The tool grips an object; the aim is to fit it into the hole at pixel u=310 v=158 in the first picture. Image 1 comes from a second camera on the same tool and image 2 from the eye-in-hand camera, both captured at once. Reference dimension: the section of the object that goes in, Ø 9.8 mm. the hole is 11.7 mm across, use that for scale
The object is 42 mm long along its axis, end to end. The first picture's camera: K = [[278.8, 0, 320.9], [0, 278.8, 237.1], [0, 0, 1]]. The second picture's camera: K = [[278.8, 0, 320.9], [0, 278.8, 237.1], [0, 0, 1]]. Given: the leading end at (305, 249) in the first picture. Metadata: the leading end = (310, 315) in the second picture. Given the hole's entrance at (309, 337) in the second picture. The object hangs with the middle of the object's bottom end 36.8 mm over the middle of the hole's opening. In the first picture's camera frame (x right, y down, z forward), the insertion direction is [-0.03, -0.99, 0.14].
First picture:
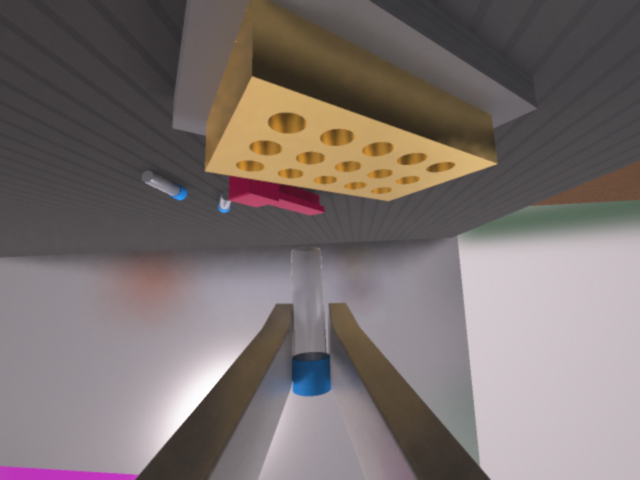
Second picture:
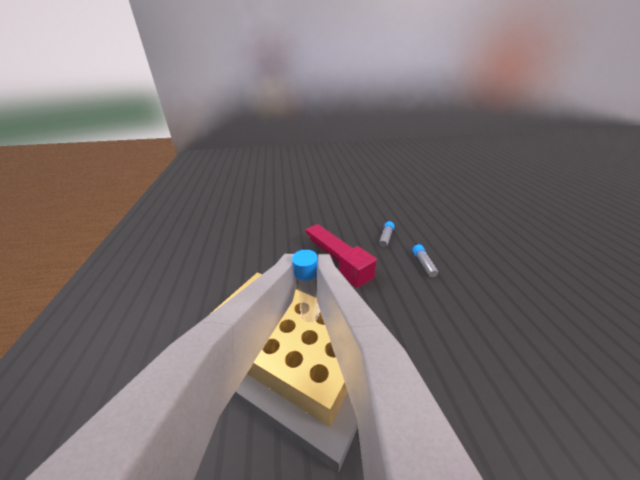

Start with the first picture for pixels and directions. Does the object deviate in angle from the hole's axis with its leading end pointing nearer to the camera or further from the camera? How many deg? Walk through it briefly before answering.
If it were straight, the object would be seen about 84° from end-on
It's seen about 82° from end-on
Its rear end leans 84 - 82 = 2° nearer to the camera, so its leading end points further from the camera
Answer: 2° further
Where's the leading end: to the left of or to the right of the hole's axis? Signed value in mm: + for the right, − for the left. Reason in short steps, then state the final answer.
Leading end at (305, 249), hole at (310, 158)
Gap along the axis ≈ 36.8 mm
Pushed straight in, it lands at (303, 143)
Its miss has a component of 6.8 px to the left
Scale that way ≈ 2.72 px/mm
Offset = 6.8 / 2.72 = 2.5 mm
Answer: -2.5
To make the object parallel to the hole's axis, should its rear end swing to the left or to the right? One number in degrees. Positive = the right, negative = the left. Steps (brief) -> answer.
Leading end at (305, 249)
30 mm back along its center line: (310, 345)
If it were straight, that would be at (307, 345)
The difference has a component of 2.5 px to the right
At about 3.24 px/mm, that's 2.5 / 3.24 = 0.8 mm
Its rear end leans asin(0.8 / 30) = 2° that way, so its leading end points to the left
Answer: -2
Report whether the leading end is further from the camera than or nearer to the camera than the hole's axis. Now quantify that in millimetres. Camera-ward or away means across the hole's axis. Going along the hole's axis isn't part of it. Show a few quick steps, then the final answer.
The first picture: leading end at (305, 249), hole at (310, 158)
The second picture: leading end at (310, 315), hole at (309, 337)
Let g be the gap along the axis, d the offset away from the first picture's camera, and s the offset to the right in the first picture
s ≈ -2.5 mm
In the first picture it looks 28.5 mm out along the axis: 0.91 g + 0.41 d = 28.5
In the second picture it looks 11.2 mm out along the axis: 0.58 g + 0.81 d + 0.09 s = 11.2
Solving: g = 36.9 mm, d = -12.3 mm
Answer: 12.3 mm nearer
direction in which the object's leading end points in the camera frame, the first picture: [-0.05, -0.98, 0.17]
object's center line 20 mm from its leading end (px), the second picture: (307, 290)
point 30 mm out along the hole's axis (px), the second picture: (307, 306)
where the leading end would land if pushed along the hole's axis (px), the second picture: (312, 354)
